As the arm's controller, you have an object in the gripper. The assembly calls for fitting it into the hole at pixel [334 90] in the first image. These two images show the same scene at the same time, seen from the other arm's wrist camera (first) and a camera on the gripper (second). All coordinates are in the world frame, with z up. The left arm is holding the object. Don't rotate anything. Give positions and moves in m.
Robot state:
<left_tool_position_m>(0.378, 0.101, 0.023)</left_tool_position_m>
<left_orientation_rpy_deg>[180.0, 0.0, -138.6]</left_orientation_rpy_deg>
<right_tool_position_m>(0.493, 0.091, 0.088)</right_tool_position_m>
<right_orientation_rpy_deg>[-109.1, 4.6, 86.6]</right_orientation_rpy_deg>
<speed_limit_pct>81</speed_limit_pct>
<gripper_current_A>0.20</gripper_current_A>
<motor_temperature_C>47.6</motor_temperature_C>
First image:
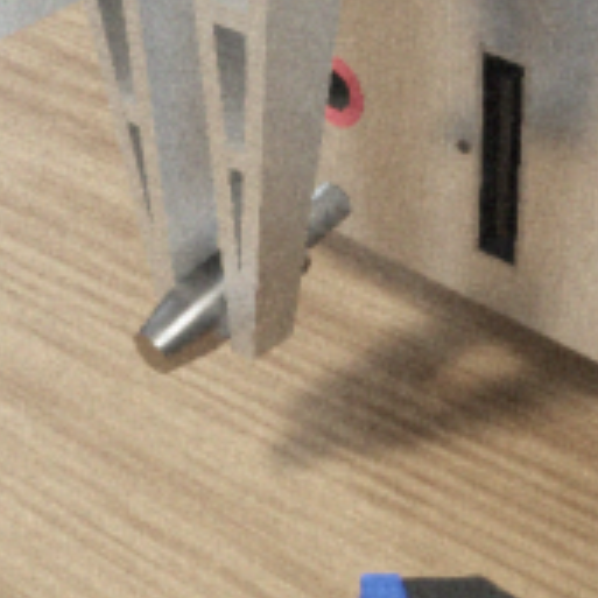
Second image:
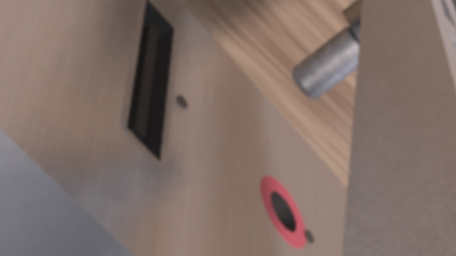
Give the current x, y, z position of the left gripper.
(0.378, 0.101, 0.023)

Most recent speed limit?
81%
